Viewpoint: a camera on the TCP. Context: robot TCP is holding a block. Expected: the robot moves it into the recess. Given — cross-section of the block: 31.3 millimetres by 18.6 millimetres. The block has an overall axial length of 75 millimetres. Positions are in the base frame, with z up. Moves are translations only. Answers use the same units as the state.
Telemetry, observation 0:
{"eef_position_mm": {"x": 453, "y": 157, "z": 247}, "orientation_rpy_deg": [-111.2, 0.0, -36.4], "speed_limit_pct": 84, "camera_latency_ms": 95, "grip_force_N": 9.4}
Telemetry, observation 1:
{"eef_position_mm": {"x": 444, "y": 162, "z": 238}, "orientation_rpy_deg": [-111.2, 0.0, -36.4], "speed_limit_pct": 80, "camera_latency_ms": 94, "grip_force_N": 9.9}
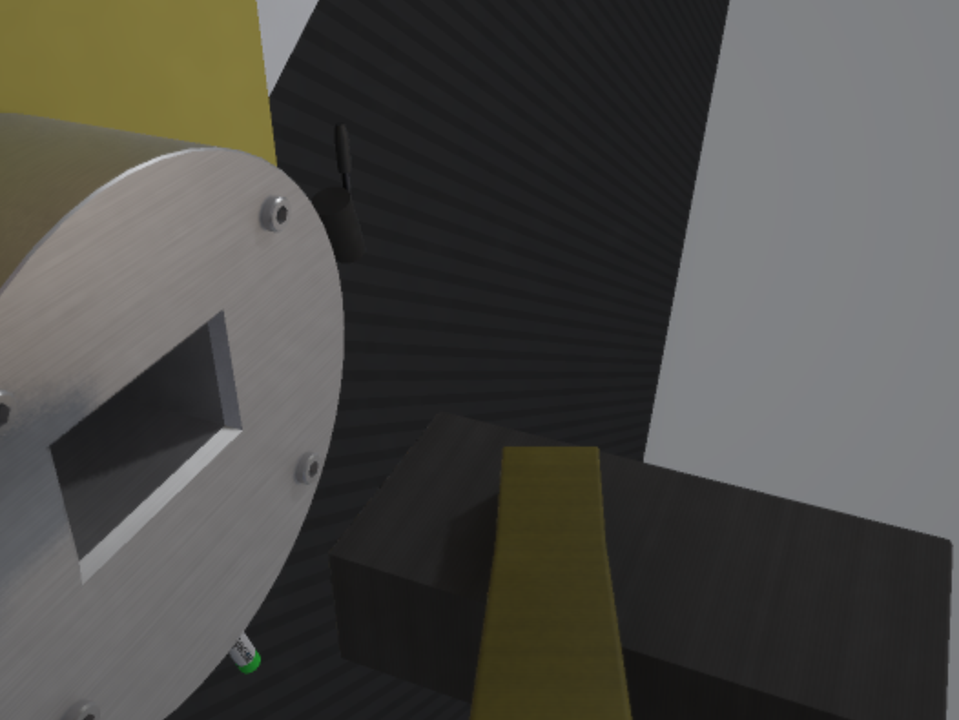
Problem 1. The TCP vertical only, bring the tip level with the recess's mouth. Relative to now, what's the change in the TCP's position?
{"x": 0, "y": 0, "z": -43}

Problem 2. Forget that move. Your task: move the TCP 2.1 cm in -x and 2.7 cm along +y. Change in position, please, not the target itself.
{"x": -21, "y": 27, "z": 0}

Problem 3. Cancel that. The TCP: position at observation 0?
{"x": 453, "y": 157, "z": 247}
